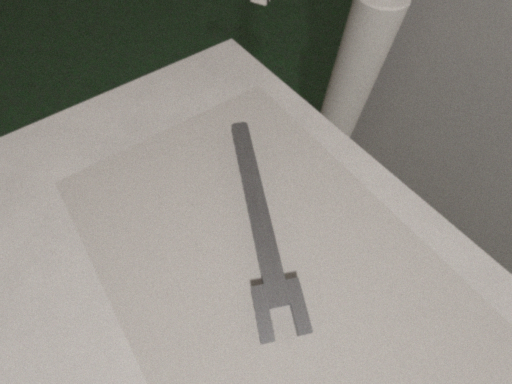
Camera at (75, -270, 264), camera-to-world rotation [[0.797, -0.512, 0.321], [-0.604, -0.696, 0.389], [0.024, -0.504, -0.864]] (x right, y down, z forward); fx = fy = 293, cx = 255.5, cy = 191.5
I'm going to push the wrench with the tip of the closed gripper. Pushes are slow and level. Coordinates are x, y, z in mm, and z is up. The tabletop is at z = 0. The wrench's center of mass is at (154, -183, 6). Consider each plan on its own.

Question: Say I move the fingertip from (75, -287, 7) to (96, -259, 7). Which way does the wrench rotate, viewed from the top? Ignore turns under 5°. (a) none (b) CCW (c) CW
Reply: a

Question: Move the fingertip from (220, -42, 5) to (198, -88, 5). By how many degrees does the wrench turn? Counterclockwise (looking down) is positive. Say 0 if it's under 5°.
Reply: 0

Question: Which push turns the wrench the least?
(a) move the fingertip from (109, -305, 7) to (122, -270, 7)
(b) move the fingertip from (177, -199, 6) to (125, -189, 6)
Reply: (a)

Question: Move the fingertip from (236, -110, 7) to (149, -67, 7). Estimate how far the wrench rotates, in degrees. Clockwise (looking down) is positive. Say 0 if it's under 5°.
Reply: -26

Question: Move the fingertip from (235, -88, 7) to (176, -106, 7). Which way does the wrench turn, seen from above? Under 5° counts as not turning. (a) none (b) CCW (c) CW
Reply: b

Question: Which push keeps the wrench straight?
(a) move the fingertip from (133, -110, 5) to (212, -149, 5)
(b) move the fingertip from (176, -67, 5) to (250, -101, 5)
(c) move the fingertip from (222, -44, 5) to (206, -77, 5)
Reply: (c)

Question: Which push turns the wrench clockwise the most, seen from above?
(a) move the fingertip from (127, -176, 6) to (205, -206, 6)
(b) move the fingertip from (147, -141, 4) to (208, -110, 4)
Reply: (b)
